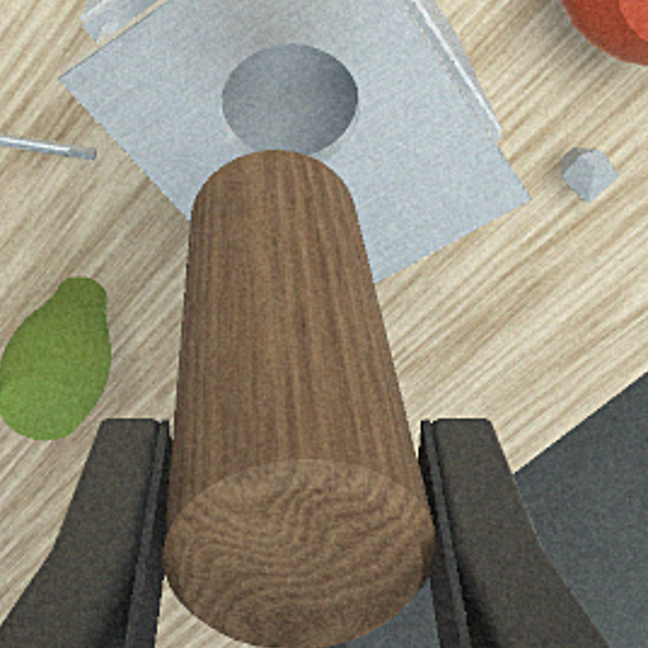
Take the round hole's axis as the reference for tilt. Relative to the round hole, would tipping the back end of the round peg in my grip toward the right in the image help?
No

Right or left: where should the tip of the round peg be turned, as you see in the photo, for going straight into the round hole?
right

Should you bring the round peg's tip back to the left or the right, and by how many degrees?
The right, 2°

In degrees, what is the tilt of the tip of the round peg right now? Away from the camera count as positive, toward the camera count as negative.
+3°

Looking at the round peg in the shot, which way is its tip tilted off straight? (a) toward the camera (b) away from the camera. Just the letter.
b

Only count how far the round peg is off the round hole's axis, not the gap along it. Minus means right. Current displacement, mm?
4.4 mm

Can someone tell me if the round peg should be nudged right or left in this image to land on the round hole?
It should be nudged right.

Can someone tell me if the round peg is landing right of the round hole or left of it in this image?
It's landing left of it.

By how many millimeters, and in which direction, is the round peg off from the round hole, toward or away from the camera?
2.9 mm away from the camera
